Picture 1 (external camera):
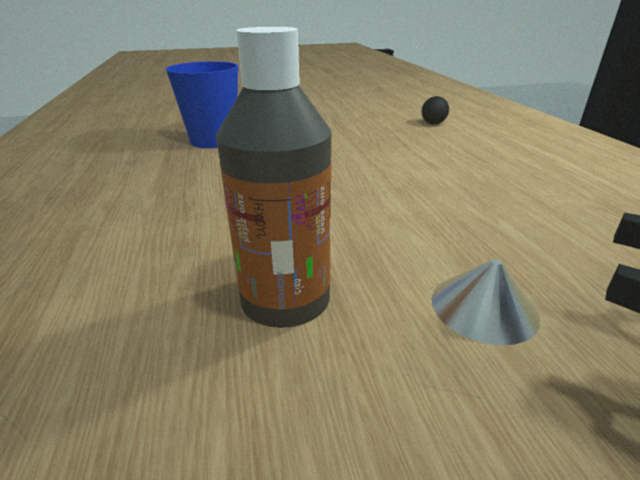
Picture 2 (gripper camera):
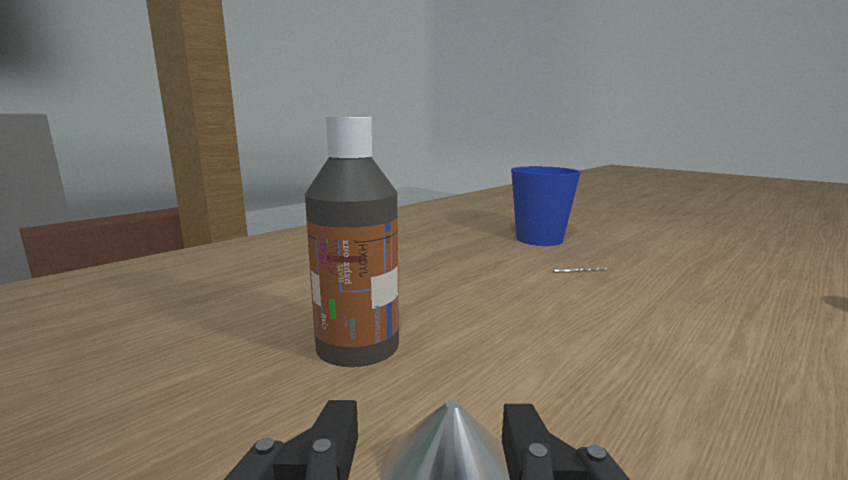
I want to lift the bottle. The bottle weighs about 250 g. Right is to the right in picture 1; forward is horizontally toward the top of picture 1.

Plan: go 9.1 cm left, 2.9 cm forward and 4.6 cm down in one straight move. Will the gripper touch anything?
Yes.
